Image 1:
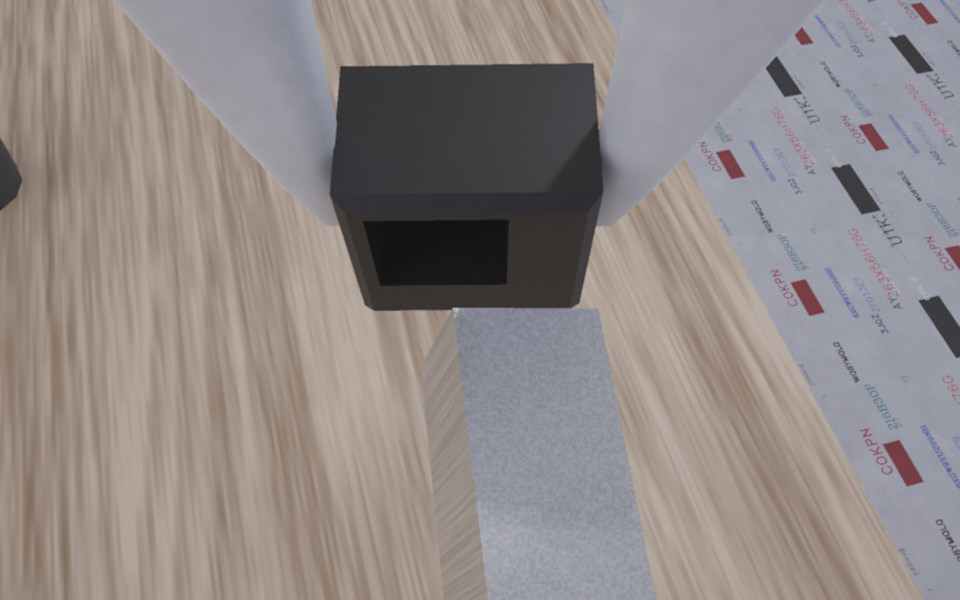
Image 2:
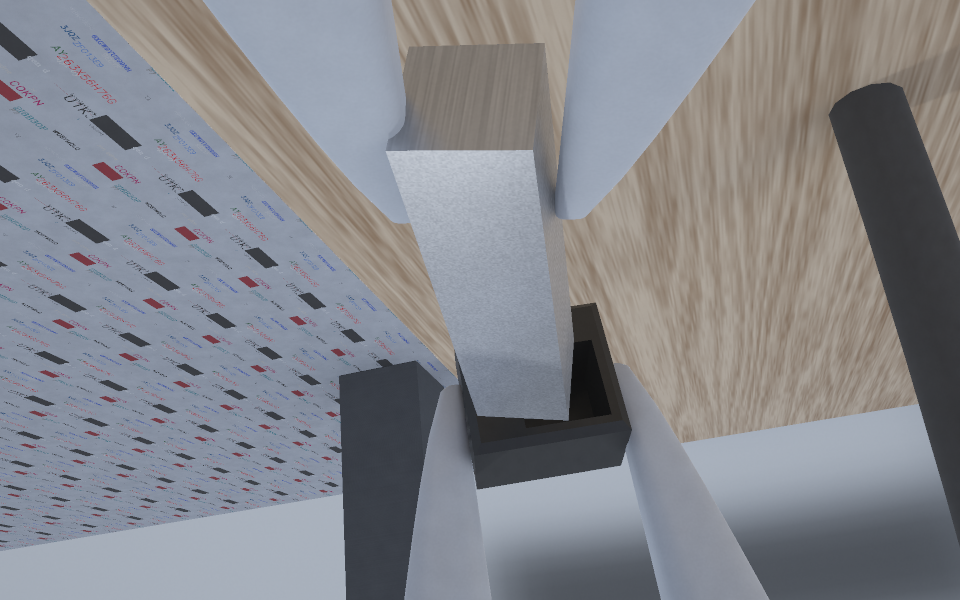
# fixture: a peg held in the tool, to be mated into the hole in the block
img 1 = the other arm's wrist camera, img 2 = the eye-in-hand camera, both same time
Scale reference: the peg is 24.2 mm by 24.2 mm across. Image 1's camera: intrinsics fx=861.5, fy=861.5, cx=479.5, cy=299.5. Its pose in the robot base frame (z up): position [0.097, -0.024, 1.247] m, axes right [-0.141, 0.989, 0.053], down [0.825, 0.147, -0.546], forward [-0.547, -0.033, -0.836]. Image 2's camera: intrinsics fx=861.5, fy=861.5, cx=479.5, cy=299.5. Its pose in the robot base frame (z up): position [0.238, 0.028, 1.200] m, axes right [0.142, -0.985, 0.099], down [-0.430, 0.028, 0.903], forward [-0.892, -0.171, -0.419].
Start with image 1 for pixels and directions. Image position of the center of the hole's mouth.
(439, 255)
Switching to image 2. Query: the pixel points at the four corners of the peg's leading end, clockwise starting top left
(487, 336), (573, 339), (568, 420), (477, 415)
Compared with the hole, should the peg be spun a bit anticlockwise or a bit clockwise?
anticlockwise
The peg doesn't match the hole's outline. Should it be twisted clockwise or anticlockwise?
anticlockwise
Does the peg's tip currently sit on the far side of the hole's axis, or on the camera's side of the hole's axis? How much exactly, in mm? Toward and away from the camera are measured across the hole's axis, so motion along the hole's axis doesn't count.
9.4 mm to the camera's side
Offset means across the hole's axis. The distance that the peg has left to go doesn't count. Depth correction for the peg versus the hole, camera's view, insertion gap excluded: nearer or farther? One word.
farther
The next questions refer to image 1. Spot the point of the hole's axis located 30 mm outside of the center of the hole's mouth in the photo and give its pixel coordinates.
(437, 409)
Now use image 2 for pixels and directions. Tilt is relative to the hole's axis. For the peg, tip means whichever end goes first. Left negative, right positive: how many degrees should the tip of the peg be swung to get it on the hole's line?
-7°
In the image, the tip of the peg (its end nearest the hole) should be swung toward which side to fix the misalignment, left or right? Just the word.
left
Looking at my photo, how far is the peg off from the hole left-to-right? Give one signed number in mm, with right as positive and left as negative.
-9.5 mm
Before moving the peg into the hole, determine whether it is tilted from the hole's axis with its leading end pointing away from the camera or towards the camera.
Away
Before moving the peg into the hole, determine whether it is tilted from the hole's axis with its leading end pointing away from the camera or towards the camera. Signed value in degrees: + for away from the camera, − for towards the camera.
2
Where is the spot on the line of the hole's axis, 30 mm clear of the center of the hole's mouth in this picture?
(565, 331)
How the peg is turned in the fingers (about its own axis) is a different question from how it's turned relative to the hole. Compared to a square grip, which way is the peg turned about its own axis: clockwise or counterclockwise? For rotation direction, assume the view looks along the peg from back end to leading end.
Clockwise
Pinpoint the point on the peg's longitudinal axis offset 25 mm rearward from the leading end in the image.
(517, 331)
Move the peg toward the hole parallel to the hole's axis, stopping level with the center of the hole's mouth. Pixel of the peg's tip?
(524, 408)
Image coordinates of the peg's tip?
(526, 377)
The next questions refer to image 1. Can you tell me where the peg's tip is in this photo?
(505, 339)
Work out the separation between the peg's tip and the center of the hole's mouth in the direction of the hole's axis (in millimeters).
19.7
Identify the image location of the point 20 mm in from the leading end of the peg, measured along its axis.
(522, 454)
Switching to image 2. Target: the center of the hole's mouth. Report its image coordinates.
(559, 382)
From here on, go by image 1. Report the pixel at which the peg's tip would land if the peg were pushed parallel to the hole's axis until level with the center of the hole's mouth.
(503, 237)
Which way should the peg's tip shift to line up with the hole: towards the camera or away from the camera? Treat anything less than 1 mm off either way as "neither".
Away
